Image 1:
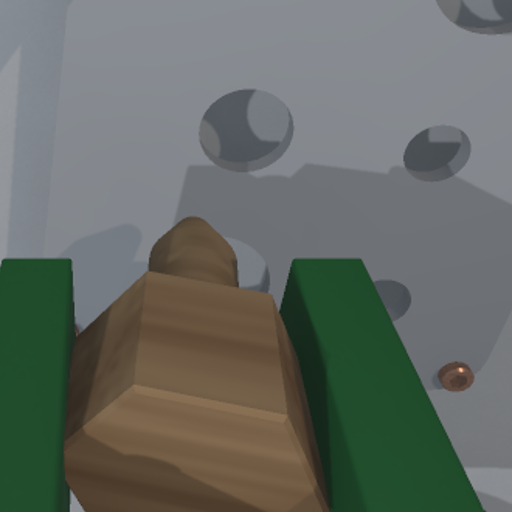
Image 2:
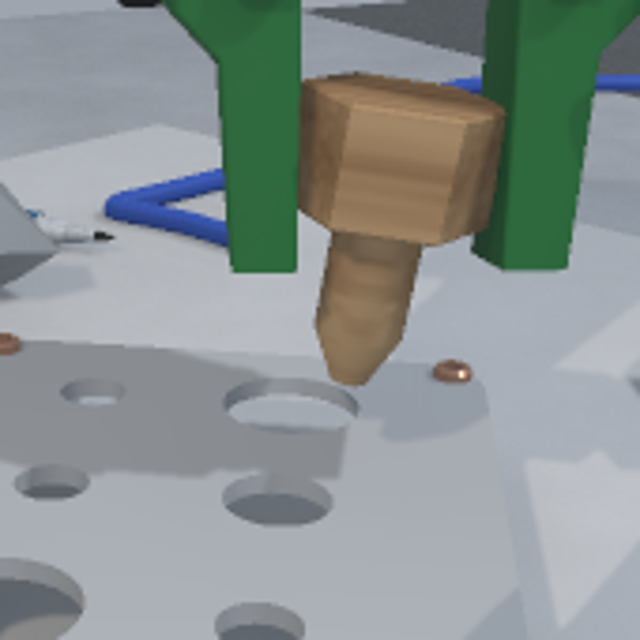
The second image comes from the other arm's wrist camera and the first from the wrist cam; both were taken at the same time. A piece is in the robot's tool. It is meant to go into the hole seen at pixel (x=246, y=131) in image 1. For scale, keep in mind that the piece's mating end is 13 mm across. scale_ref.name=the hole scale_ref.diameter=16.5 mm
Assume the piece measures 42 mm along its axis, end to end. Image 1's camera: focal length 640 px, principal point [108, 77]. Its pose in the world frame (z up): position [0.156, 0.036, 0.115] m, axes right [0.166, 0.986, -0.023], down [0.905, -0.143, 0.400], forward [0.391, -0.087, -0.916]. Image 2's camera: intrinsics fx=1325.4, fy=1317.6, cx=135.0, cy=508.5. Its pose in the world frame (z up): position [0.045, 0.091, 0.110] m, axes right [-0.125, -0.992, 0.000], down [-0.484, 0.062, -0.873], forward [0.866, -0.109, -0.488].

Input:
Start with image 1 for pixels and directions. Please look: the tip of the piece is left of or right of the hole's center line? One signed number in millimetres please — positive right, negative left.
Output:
-12.5
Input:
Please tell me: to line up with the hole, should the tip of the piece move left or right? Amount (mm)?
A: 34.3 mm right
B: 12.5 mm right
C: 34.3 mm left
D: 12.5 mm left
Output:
B
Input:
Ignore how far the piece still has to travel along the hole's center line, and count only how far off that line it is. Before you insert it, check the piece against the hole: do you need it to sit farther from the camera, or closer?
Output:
Closer
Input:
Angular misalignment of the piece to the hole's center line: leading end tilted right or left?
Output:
Right
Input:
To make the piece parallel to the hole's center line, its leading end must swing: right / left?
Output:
Left
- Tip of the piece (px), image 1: [193, 230]
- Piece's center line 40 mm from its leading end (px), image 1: [187, 472]
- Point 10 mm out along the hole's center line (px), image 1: [256, 161]
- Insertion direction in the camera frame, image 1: [0.02, -0.40, 0.92]
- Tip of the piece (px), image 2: [348, 379]
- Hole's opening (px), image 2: [277, 499]
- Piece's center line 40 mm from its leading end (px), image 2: [404, 107]
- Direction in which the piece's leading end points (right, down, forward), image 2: [-0.11, 0.87, 0.48]
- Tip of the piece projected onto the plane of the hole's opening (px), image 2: [340, 470]
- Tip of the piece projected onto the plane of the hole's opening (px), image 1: [185, 178]
